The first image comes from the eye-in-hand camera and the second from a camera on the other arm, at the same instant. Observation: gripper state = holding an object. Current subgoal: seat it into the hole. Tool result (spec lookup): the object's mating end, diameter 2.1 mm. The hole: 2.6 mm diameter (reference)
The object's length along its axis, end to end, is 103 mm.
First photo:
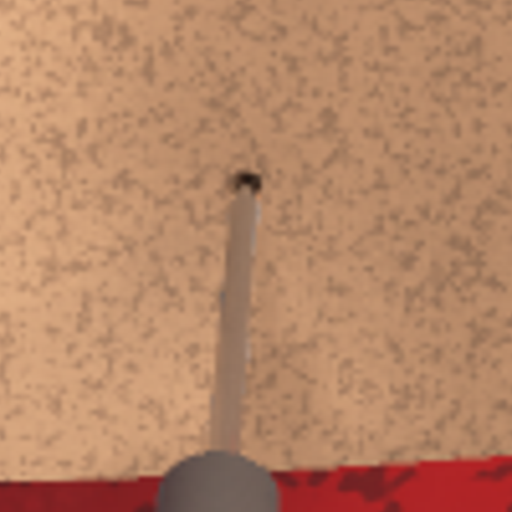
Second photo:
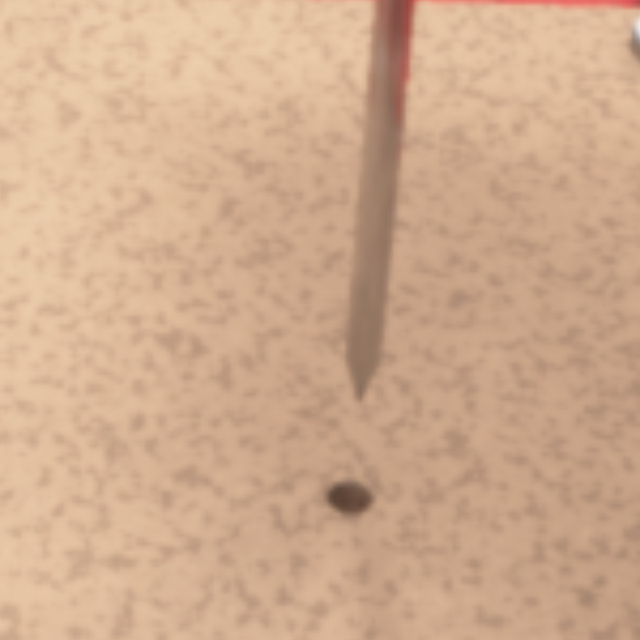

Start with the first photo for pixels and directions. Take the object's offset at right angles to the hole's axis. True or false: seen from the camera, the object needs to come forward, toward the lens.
False
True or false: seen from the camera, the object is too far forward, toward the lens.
True
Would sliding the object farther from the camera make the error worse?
No
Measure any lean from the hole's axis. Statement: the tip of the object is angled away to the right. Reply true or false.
true
